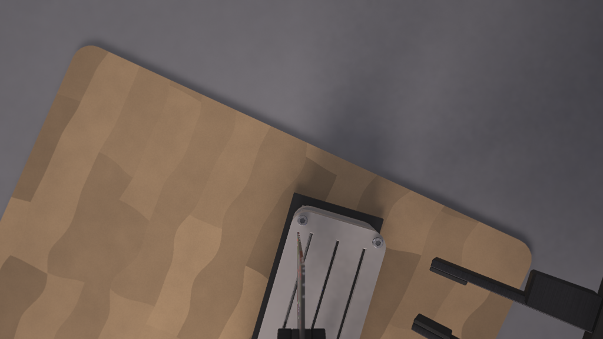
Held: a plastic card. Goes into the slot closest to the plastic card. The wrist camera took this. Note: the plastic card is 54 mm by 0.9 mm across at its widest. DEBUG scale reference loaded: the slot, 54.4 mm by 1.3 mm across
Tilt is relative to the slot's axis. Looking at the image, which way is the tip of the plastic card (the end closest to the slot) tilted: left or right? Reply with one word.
left
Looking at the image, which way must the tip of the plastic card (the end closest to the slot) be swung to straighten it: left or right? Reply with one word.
right
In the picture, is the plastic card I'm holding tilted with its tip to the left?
Yes
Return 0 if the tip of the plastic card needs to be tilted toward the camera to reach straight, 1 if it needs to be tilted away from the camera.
0
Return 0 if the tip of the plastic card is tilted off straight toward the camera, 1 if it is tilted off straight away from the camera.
1
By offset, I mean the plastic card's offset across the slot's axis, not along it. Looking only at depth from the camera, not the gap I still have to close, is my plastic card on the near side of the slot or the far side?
It's on the near side.
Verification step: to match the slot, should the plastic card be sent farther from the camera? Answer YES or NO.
YES
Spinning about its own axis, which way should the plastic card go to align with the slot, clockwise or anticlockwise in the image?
It should go clockwise.
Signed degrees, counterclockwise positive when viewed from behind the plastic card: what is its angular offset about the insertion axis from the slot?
+16
